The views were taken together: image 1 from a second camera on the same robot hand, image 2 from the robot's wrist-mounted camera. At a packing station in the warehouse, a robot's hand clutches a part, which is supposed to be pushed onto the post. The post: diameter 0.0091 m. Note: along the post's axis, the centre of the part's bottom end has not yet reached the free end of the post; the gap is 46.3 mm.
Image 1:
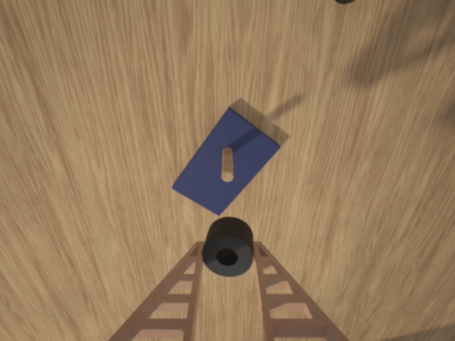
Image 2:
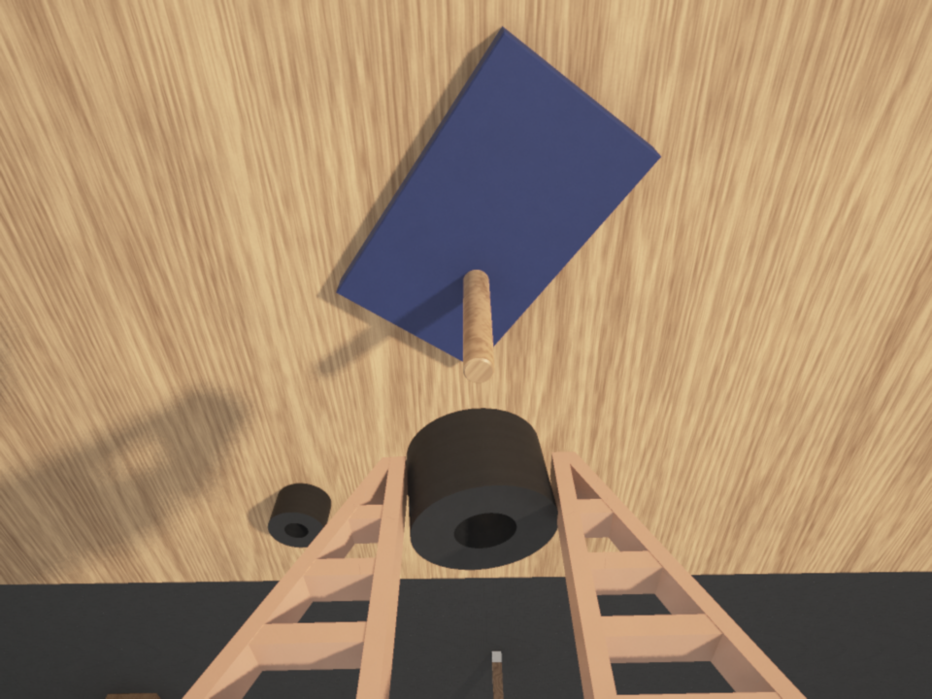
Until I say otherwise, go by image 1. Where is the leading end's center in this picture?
(230, 235)
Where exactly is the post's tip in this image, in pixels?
(227, 176)
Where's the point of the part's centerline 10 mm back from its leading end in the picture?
(228, 247)
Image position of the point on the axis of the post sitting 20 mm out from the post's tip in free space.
(227, 190)
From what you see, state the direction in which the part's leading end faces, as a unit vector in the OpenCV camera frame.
[0.11, -0.37, 0.92]
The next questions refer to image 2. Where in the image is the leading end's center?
(473, 453)
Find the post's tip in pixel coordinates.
(478, 371)
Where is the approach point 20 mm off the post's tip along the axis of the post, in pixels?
(480, 420)
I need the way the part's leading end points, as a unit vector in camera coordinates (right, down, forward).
[-0.12, -0.65, 0.75]
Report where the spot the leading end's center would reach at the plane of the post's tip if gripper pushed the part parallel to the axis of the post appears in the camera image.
(471, 326)
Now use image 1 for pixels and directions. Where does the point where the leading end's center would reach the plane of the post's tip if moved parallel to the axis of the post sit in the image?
(229, 194)
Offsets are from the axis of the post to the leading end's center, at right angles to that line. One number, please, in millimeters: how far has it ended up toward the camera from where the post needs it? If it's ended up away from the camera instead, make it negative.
-15 mm
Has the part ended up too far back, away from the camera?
Yes
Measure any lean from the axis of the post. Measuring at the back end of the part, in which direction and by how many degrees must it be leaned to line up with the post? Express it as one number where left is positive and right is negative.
-6°
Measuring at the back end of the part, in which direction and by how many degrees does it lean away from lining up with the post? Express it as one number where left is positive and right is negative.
+6°
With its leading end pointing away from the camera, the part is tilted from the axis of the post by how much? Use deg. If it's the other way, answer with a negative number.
5
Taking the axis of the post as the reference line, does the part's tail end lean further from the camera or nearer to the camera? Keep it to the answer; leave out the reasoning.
nearer
